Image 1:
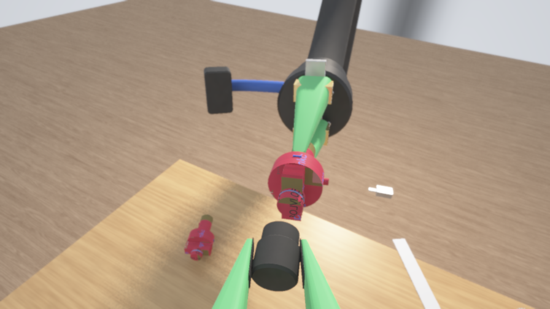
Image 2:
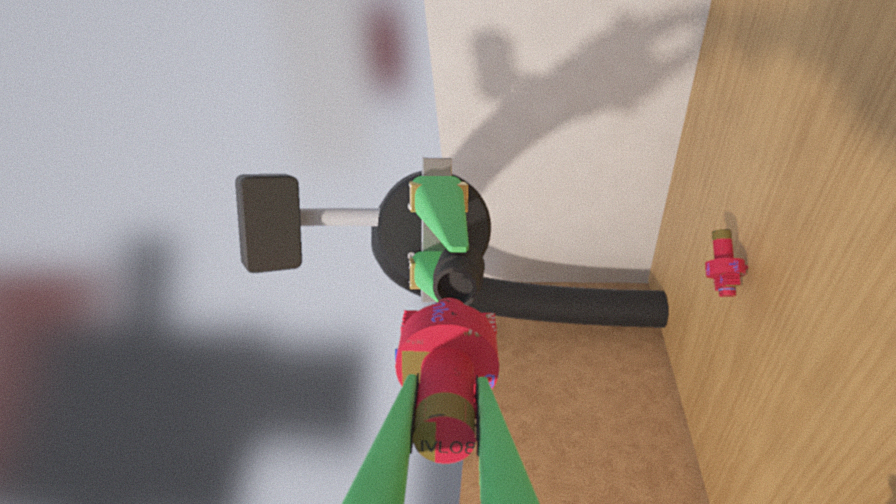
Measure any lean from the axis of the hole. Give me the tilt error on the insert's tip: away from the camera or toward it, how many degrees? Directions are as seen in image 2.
Toward the camera, 2°
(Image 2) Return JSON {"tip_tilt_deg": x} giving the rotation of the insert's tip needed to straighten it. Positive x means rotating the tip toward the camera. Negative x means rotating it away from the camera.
{"tip_tilt_deg": -2}
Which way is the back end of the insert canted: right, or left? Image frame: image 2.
It's canted right.
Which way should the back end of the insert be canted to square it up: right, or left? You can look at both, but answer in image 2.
It should be canted left.
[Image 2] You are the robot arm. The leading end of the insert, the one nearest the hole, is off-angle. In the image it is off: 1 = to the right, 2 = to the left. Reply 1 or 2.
2
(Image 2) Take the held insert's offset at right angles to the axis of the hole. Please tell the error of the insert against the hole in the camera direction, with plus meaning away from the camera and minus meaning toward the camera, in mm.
+2 mm
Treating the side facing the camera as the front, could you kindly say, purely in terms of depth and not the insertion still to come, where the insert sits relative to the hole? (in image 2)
Behind it
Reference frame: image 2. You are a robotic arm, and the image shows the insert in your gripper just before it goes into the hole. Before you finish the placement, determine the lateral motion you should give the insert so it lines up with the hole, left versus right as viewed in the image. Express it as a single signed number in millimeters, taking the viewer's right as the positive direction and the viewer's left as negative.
-1 mm
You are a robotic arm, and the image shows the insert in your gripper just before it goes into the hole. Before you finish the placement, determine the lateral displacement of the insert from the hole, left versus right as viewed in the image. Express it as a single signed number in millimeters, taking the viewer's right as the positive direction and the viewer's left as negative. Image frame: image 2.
+1 mm
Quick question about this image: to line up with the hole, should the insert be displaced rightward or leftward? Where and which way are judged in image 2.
It should be displaced leftward.
